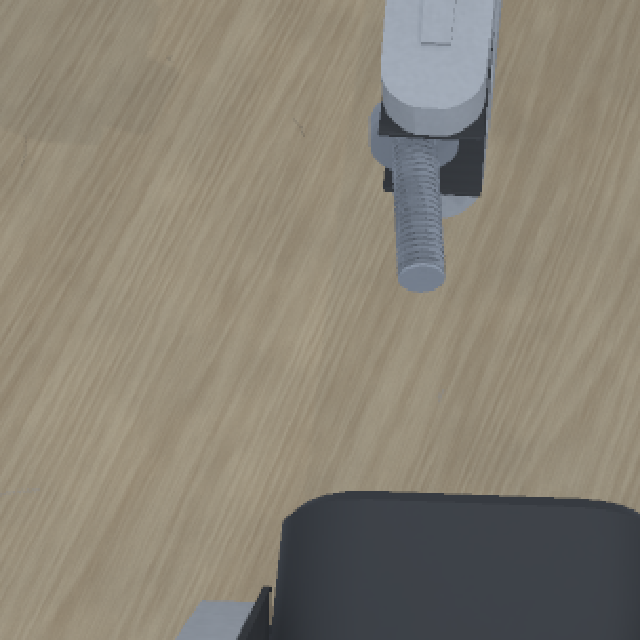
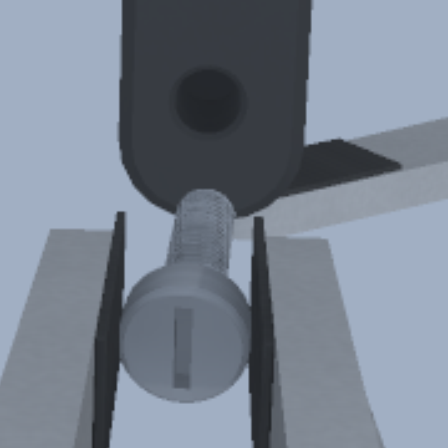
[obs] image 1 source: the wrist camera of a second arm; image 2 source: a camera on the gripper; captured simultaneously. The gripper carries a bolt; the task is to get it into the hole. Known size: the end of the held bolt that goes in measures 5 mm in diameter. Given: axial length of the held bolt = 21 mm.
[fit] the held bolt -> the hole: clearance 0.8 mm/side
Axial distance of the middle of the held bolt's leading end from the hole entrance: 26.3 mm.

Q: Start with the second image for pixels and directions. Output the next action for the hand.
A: Swing the bolt's rear end 3 degrees to the right and 6 degrees nearer to the camera, pivoting on its tip. Shift the bolt 1.7 mm nearer to the camera. Then push it straight in.
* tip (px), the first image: (421, 279)
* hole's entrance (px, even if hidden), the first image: (423, 527)
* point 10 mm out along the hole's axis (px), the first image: (429, 428)
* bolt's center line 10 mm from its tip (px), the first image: (417, 200)
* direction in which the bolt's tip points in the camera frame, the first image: [0.07, 0.85, -0.52]
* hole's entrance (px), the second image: (208, 103)
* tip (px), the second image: (205, 214)
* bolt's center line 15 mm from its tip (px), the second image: (190, 304)
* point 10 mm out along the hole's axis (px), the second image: (206, 134)
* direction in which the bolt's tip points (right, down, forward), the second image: [0.07, -0.31, 0.95]
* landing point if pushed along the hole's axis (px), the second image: (210, 119)
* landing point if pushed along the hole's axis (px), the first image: (405, 525)
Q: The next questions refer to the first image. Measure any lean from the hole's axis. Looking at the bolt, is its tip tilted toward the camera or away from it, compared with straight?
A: toward
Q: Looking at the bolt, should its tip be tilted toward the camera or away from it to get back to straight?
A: away
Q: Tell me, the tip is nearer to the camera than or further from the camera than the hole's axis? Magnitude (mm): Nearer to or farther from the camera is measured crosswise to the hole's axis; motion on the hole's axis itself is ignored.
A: 0.2 mm nearer
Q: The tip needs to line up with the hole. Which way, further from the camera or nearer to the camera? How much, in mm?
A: 0.2 mm further
